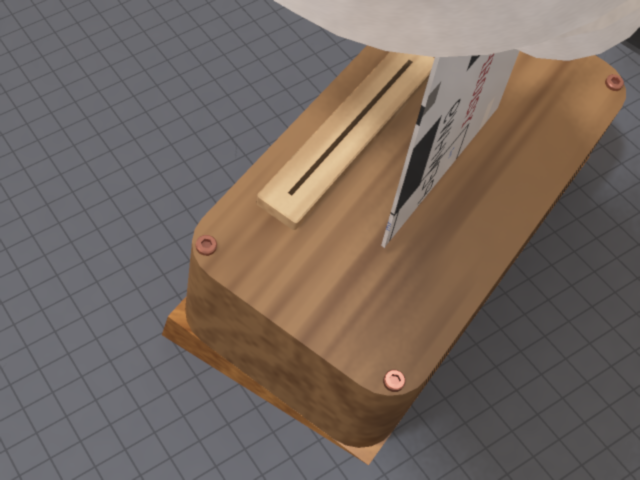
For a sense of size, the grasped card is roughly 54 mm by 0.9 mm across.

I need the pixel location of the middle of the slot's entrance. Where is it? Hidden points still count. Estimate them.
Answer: [353, 124]
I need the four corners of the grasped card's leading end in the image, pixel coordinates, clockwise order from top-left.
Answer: [491, 109], [494, 111], [387, 244], [384, 242]
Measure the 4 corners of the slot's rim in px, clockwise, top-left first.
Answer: [407, 61], [411, 64], [294, 193], [289, 190]
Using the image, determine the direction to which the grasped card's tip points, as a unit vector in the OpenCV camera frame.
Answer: [-0.10, 0.52, 0.85]
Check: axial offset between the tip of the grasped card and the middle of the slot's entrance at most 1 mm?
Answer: yes
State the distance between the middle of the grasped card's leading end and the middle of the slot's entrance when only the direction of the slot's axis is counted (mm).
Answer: 0.2 mm
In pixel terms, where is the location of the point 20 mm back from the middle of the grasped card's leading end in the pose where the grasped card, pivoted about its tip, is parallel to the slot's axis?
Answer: [463, 127]
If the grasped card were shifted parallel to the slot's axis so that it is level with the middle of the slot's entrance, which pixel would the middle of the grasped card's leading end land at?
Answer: [441, 174]
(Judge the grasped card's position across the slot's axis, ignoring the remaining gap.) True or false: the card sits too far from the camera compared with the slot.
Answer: False
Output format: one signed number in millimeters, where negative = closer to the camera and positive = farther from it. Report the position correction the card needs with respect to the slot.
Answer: 4.7
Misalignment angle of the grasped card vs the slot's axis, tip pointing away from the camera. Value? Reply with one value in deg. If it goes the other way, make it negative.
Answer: -0.9
